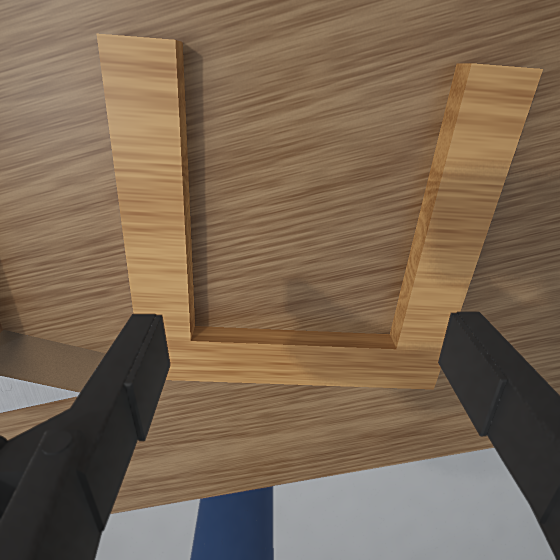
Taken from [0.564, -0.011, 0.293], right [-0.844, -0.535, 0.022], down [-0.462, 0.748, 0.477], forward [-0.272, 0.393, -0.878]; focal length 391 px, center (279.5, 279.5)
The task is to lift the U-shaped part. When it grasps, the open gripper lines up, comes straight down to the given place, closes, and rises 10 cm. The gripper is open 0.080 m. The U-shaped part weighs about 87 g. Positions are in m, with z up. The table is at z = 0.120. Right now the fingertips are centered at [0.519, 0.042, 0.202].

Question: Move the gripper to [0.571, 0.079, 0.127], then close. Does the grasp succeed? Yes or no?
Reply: Yes

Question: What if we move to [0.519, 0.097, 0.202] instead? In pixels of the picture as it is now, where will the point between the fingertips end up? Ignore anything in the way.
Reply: [217, 448]
